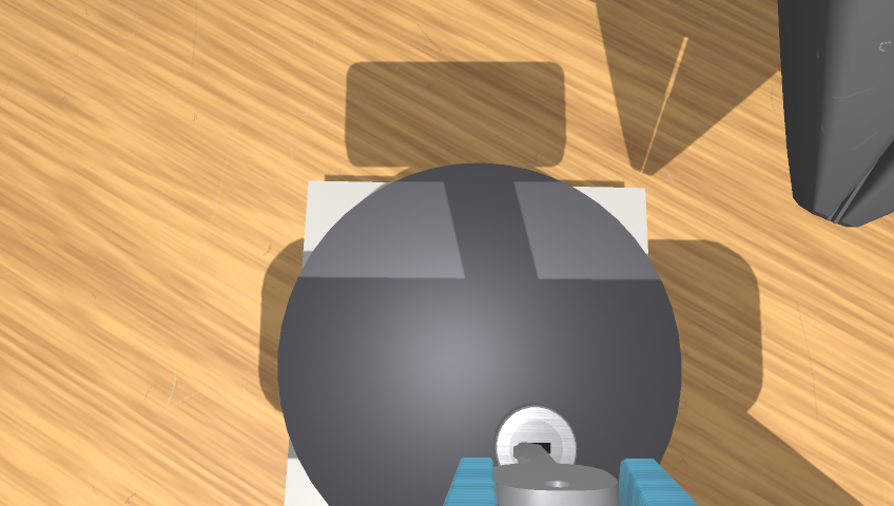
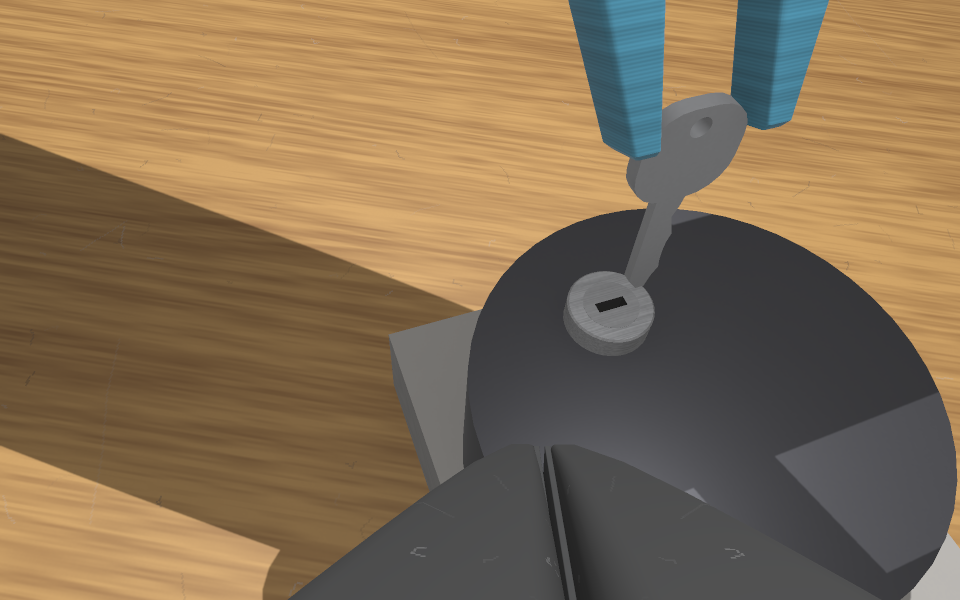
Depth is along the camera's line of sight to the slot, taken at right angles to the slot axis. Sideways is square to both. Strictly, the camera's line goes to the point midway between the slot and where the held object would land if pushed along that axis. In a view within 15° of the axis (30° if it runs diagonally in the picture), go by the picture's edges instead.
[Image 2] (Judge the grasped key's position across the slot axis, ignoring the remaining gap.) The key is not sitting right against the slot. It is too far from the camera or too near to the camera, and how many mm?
Too far from the camera, by 1.8 mm.
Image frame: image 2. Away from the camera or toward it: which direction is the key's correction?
Toward the camera.
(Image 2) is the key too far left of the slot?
no
